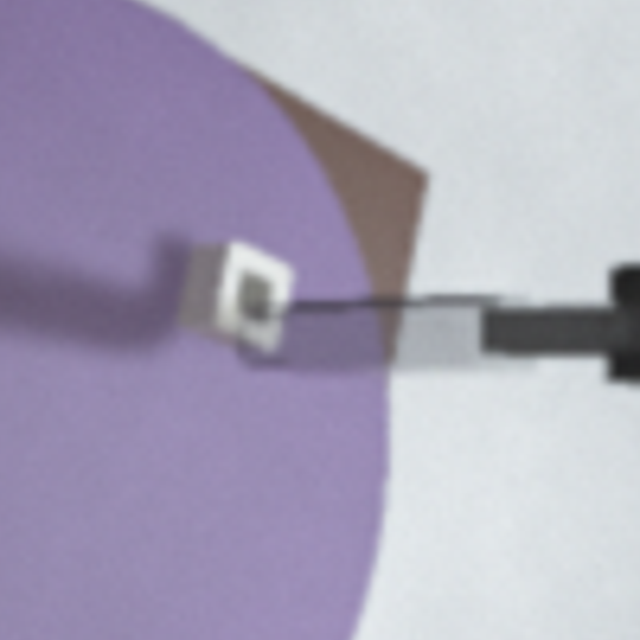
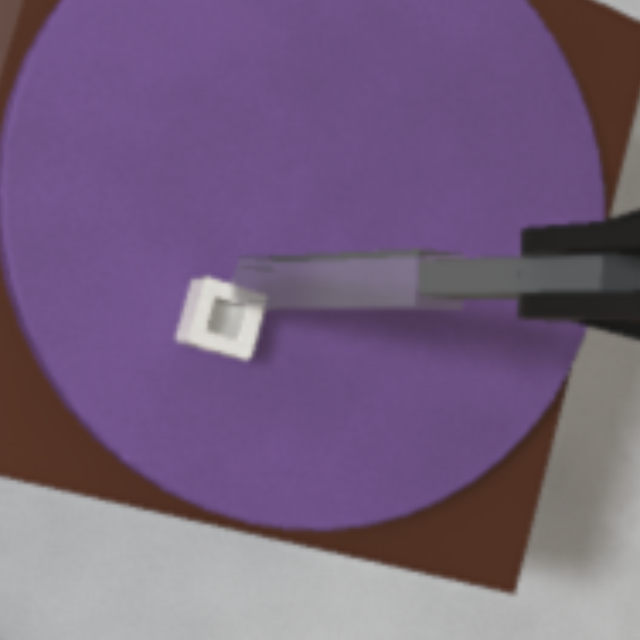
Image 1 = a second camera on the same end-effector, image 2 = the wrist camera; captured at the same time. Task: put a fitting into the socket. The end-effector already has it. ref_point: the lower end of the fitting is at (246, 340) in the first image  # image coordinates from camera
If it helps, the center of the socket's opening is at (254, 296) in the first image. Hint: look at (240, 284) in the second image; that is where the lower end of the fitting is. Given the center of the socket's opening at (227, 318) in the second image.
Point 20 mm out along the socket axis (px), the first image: (389, 292)
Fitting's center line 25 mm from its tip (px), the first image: (378, 336)
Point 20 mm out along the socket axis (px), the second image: (276, 318)
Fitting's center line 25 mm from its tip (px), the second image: (341, 282)
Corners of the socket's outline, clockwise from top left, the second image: (216, 297), (248, 307), (239, 339), (207, 330)
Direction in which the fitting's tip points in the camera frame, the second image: [-0.68, -0.03, 0.73]
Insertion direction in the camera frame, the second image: [-0.50, -0.03, 0.86]
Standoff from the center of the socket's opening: 0.4 mm
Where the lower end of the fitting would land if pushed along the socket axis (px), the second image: (239, 284)
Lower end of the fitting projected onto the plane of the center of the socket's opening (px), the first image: (243, 340)
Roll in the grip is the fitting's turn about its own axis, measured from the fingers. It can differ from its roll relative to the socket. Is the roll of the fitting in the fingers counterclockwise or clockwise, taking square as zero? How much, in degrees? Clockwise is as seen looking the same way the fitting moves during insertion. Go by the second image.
0°
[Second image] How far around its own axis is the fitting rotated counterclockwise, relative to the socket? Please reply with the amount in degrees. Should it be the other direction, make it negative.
13
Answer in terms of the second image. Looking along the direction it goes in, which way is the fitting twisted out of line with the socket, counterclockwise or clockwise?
It's twisted 13° counterclockwise out of line.
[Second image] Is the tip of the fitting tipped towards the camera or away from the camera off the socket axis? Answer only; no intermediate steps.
Towards
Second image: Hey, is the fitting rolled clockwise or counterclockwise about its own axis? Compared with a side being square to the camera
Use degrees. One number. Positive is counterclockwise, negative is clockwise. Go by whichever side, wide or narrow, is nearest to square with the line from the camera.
-6
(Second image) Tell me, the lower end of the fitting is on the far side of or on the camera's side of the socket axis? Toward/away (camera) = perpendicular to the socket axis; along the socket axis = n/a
Far side
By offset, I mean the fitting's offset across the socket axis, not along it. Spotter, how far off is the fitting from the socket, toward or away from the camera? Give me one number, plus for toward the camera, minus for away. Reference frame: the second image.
-1.8 mm
